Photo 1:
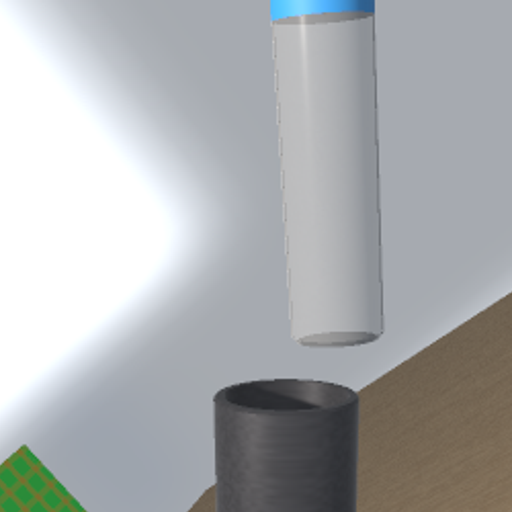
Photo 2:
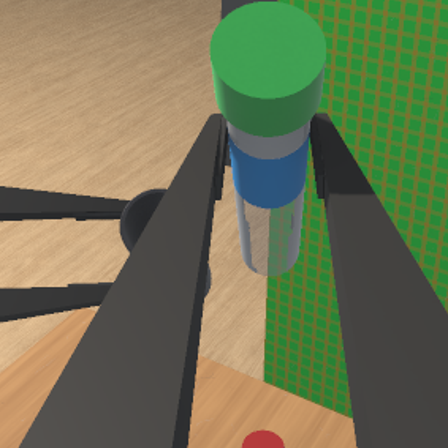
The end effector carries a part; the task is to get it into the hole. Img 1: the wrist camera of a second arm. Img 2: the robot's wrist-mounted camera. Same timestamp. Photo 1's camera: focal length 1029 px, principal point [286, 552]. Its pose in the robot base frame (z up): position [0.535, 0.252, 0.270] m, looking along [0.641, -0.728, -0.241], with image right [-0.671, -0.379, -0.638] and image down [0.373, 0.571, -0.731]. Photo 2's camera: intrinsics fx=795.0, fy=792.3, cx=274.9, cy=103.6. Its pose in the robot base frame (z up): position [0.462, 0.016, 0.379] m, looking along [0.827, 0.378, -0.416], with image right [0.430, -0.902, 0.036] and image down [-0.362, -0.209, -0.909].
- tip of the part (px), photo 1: [337, 339]
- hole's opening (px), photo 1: [286, 394]
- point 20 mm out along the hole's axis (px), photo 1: [286, 256]
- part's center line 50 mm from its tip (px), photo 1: [323, 25]
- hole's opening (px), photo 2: [157, 223]
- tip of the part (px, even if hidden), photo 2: [270, 249]
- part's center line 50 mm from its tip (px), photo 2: [269, 176]
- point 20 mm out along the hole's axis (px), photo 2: [147, 201]
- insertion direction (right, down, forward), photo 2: [0.00, 0.43, 0.90]
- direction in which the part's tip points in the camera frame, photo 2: [0.00, 0.49, 0.87]
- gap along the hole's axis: 2.3 mm
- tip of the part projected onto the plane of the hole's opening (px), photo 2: [270, 251]
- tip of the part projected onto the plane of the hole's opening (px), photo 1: [337, 352]

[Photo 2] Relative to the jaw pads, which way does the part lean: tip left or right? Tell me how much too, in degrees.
0°

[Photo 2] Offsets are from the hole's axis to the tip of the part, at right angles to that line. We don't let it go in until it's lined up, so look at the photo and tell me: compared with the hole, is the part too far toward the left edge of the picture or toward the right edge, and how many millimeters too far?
Toward the right edge, 29.4 mm

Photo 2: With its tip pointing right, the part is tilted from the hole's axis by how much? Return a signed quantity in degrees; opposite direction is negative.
-1

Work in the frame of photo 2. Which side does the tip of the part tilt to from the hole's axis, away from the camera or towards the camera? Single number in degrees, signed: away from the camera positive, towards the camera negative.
-4

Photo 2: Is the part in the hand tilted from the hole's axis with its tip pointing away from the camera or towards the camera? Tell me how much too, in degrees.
towards, 4°

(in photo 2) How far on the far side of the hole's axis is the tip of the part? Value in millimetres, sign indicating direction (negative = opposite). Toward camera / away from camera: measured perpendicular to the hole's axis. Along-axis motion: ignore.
-16.3

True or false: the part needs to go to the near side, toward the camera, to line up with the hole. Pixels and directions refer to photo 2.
False

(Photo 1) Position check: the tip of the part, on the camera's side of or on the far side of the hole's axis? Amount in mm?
far side, 32.6 mm

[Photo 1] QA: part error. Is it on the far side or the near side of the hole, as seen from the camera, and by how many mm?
Far side, 32.6 mm

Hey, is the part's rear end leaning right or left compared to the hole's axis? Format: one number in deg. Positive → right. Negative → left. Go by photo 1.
-4
